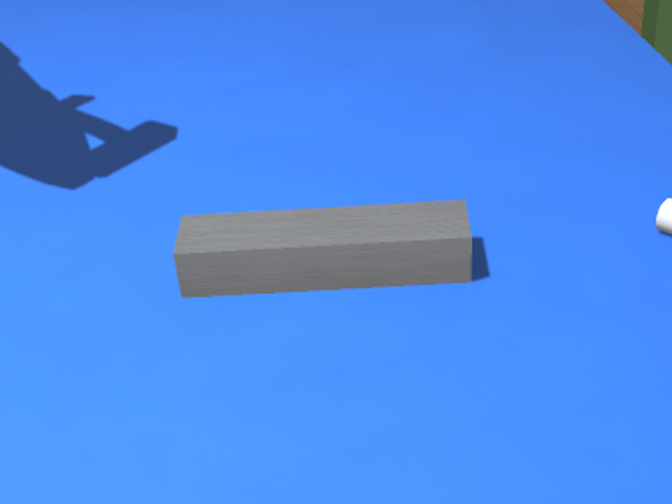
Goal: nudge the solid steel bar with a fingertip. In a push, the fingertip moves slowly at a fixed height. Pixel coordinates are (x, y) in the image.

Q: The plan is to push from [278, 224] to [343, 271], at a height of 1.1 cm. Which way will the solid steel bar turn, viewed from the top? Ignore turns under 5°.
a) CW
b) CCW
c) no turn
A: b
